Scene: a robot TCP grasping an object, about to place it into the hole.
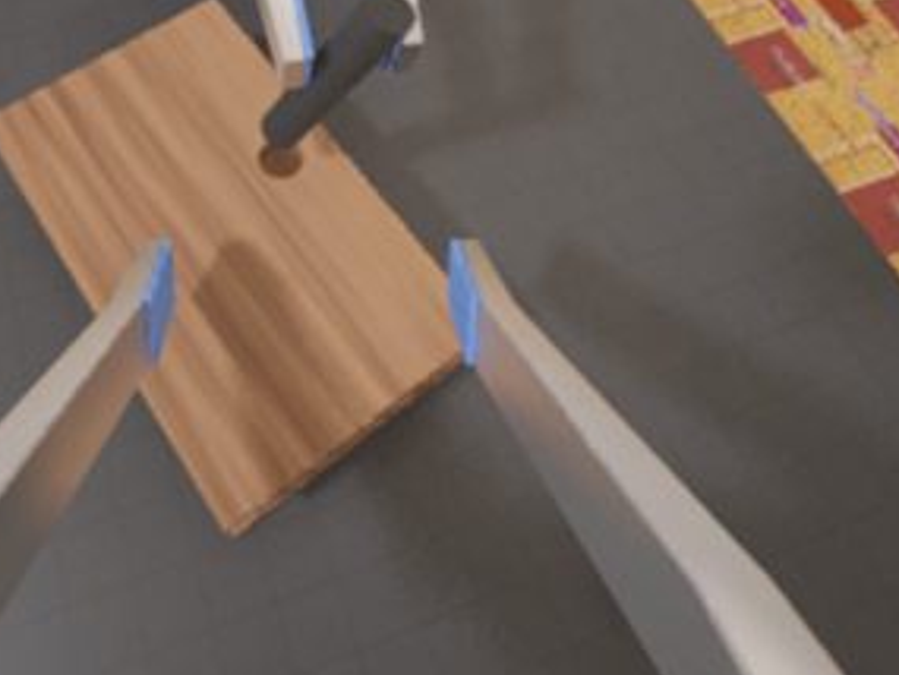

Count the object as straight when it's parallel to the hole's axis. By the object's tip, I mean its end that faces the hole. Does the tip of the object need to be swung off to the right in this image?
Yes.
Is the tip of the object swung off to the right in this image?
No.
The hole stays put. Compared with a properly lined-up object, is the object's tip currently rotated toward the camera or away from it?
The tip is rotated 3° away from the camera.
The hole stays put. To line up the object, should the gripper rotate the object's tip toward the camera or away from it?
Rotate the tip 3° toward the camera.
